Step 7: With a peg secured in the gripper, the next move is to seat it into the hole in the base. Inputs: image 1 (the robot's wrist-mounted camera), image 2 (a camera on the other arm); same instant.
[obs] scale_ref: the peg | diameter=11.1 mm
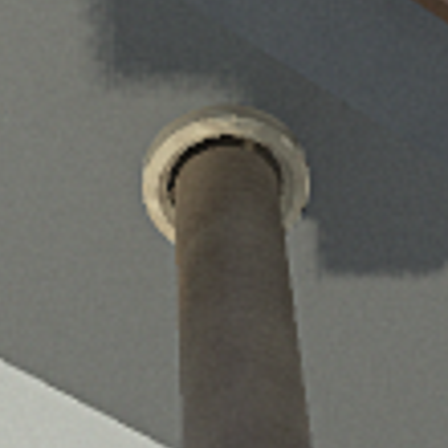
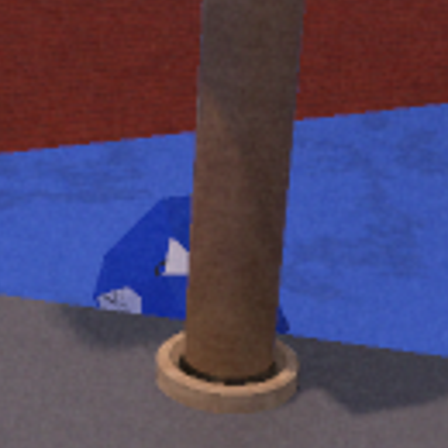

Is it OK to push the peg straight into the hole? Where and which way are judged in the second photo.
Yes. It's lined up and straight, so slide it straight in.
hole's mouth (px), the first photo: x=226, y=190
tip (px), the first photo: x=226, y=191
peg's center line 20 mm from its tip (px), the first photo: x=235, y=303
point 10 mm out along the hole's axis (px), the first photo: x=230, y=243
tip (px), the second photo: x=228, y=356
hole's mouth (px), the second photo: x=228, y=357
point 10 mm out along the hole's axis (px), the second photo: x=233, y=282
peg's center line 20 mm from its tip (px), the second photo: x=239, y=202
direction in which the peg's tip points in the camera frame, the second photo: [-0.07, 0.82, 0.57]
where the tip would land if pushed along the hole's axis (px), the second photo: x=228, y=357
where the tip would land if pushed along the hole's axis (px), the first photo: x=226, y=190
